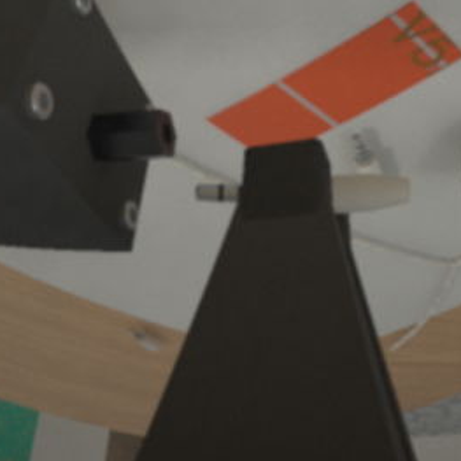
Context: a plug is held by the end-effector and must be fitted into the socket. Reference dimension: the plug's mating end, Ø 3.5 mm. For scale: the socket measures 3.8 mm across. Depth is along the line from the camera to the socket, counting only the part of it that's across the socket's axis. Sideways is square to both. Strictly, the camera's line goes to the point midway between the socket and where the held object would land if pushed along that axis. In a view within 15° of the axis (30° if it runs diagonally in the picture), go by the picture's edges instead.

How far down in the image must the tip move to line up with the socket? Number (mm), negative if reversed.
-11.4
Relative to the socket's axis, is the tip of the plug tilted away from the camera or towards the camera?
towards
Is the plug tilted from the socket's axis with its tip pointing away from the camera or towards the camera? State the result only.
towards
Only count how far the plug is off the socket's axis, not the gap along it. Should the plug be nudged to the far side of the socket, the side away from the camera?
No
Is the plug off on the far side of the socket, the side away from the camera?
Yes
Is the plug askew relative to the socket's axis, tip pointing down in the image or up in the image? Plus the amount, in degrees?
up, 8°
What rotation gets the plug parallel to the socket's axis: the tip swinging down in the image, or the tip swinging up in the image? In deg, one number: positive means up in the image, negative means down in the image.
-8
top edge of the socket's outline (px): [165, 123]
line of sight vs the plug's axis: 81°
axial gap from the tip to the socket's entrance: 1.4 mm
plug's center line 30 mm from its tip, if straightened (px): [359, 172]
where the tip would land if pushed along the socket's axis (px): [189, 192]
